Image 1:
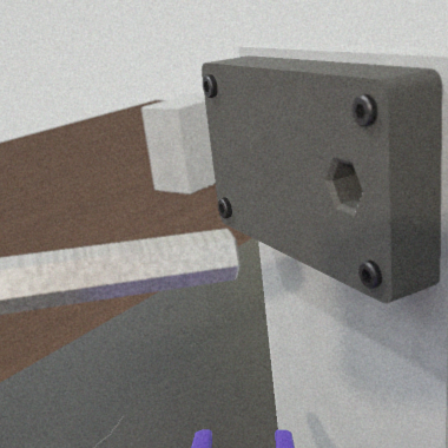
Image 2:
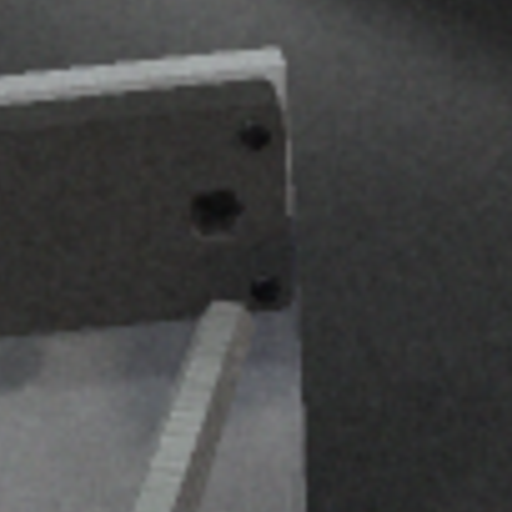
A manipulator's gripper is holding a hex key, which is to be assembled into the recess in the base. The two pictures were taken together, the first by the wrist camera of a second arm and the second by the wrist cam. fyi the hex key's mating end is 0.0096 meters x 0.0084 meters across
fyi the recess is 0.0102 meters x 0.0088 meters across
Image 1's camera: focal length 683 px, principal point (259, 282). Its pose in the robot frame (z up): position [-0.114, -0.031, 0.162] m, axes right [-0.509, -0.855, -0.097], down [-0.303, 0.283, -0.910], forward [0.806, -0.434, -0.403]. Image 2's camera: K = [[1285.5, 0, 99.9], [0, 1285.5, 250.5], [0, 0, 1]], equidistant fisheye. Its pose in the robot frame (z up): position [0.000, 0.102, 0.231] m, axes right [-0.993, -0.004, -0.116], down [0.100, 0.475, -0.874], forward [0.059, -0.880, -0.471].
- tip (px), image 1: (234, 253)
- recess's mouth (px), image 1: (343, 186)
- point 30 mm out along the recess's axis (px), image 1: (209, 223)
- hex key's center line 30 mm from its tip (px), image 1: (69, 276)
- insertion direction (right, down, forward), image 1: [0.86, -0.28, 0.43]
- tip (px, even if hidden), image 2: (227, 321)
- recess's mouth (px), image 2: (214, 215)
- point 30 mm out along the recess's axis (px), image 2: (228, 298)
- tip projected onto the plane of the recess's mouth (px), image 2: (216, 250)
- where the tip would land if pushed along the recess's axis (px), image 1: (344, 220)
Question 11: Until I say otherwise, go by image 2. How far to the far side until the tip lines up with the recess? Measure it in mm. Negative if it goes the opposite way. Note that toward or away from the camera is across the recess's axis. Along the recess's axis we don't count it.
-7.2
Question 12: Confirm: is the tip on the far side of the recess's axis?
yes
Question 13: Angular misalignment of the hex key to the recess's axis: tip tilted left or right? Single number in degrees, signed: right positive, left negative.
14
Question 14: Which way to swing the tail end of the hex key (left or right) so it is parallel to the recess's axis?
right
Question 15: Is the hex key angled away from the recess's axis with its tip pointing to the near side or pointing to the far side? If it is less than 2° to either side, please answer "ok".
far side
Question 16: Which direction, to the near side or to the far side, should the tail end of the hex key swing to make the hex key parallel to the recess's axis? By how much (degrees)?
far side, 5°
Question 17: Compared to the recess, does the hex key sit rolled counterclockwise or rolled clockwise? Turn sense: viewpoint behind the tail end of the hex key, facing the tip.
clockwise
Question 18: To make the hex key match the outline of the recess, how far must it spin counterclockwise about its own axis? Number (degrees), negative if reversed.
6
